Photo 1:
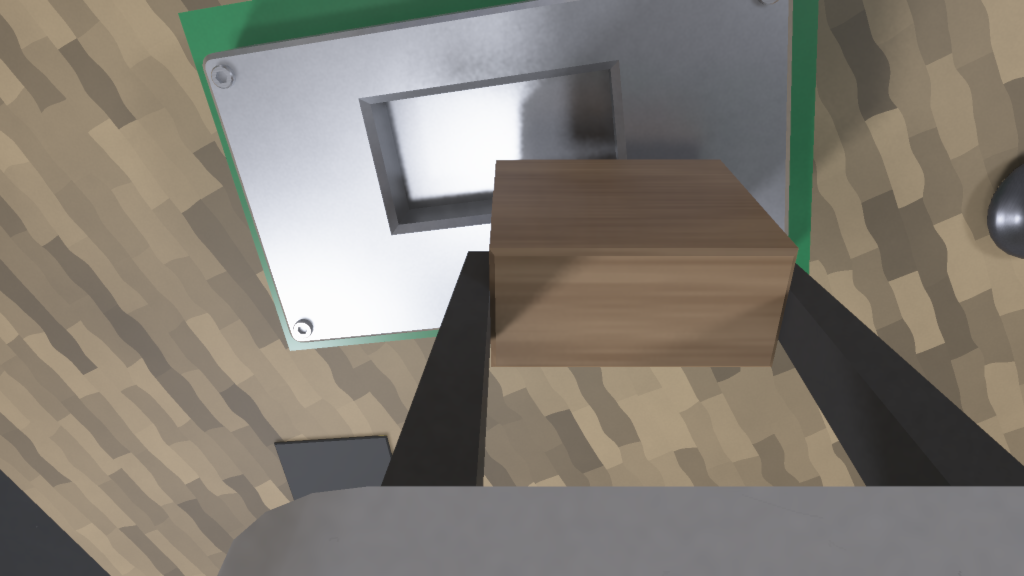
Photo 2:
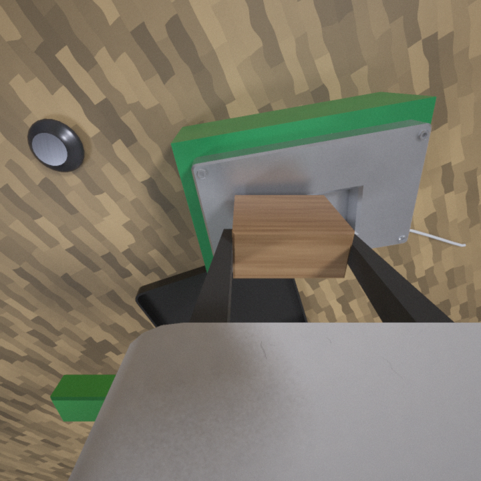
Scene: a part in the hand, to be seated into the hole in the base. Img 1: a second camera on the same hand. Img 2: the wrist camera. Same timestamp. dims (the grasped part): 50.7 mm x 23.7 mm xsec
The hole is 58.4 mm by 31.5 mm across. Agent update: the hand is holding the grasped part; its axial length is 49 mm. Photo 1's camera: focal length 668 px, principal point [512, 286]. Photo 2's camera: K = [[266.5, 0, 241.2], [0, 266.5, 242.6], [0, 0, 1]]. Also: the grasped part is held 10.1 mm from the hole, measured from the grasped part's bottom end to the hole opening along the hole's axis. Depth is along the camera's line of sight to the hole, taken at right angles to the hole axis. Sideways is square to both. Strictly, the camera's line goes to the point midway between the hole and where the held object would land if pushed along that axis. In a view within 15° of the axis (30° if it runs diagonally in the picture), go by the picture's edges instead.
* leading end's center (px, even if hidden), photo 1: [603, 207]
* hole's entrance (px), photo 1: [497, 153]
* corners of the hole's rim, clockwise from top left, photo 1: [368, 105], [611, 70], [622, 200], [396, 227]
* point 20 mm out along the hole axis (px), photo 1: [487, 175]
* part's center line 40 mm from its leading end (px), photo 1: [630, 288]
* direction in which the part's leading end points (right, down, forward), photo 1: [0.00, -0.48, 0.88]
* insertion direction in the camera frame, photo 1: [0.08, -0.42, 0.90]
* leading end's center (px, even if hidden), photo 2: [277, 213]
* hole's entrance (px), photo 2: [313, 219]
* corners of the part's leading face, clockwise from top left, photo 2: [236, 196], [321, 196], [316, 230], [236, 230]
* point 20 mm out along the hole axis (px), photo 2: [323, 234]
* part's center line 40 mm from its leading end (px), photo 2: [288, 246]
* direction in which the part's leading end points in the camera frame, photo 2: [0.00, -0.48, 0.88]
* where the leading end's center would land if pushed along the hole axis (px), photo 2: [274, 206]
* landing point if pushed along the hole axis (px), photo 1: [602, 194]
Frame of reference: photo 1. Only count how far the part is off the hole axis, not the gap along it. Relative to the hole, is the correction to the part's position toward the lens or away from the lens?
Toward the lens
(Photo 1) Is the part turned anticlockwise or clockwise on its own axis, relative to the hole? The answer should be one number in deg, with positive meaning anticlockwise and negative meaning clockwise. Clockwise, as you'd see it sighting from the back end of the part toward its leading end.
-9
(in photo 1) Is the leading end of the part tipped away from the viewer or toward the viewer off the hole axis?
toward
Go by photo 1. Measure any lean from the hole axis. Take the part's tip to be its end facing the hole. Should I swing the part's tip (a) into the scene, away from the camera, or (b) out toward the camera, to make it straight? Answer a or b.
a
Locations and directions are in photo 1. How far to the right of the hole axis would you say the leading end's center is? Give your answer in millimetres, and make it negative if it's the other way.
27
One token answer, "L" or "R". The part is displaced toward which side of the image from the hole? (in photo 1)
R
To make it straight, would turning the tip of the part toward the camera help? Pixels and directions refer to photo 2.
Yes
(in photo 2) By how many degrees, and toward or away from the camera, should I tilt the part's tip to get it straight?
5 degrees, toward the camera.
